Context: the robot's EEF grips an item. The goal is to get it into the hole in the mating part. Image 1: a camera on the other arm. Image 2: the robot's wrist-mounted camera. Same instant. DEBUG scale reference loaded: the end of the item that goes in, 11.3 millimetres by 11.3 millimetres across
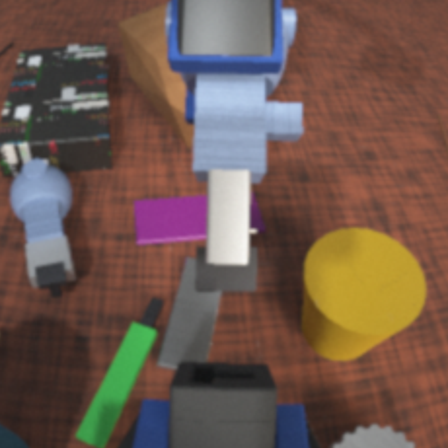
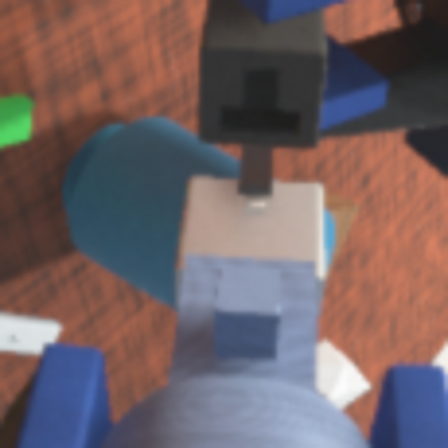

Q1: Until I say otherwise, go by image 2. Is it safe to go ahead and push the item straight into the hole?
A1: Yes. It's lined up and straight, so slide it straight in.
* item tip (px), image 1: (226, 290)
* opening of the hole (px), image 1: (223, 374)
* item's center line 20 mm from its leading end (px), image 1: (228, 188)
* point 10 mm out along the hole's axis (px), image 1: (225, 325)
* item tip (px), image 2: (256, 174)
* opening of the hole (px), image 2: (260, 101)
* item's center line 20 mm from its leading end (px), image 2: (249, 281)
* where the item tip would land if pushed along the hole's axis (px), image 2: (260, 101)
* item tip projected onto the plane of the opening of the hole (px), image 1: (223, 374)
